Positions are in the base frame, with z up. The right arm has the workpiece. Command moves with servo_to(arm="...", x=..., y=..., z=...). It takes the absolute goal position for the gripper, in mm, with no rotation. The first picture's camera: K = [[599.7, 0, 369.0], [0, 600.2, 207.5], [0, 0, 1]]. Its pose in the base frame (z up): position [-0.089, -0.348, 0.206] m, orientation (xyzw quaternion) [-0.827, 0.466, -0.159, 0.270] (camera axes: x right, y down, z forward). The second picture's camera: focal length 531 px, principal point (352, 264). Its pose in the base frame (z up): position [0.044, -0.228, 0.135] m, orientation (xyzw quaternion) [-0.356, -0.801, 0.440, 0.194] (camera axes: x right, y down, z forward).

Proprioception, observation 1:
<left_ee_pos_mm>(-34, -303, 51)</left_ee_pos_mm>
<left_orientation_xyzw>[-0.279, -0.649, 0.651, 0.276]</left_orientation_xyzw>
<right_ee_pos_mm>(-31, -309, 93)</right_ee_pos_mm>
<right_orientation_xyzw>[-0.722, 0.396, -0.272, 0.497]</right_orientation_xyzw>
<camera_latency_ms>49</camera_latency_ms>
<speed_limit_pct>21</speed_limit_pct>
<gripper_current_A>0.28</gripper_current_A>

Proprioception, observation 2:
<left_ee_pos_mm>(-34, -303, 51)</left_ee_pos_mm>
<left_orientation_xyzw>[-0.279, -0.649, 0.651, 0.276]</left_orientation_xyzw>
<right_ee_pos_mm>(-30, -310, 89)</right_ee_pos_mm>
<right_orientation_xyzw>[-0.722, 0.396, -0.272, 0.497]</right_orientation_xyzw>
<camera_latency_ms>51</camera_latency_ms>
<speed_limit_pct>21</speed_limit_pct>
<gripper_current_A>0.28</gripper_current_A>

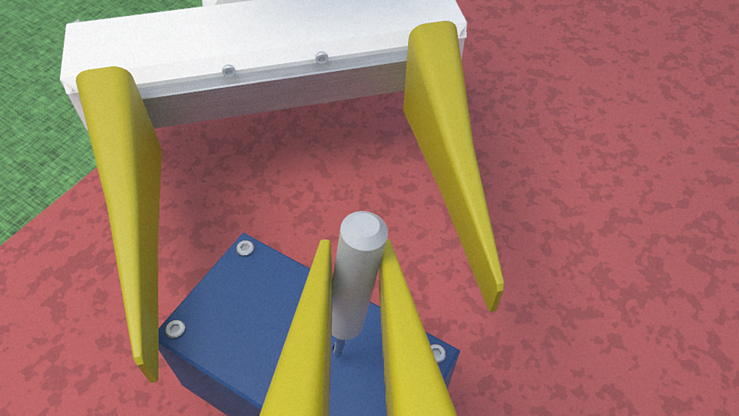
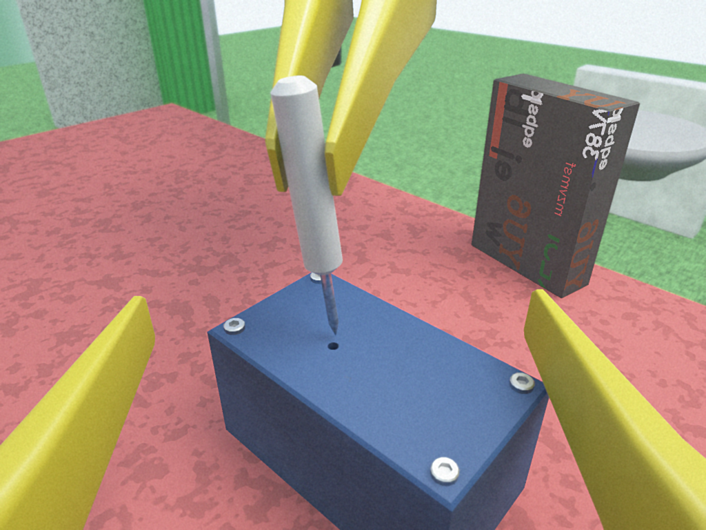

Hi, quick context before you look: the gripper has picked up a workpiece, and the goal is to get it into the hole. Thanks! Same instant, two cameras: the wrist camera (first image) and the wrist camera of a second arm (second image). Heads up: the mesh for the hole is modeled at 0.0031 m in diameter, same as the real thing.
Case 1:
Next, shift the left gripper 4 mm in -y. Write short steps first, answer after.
Now at (-34, -303, 51)
Move by (0, -4, 0)
x: -34 + 0 = -34
y: -303 - 4 = -307
z: 51 + 0 = 51
Final answer: servo_to(arm="left", x=-34, y=-307, z=51)
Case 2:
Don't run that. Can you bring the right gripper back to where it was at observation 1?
servo_to(arm="right", x=-31, y=-309, z=93)
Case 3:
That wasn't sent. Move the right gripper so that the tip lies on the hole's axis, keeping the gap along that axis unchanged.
servo_to(arm="right", x=-27, y=-308, z=89)
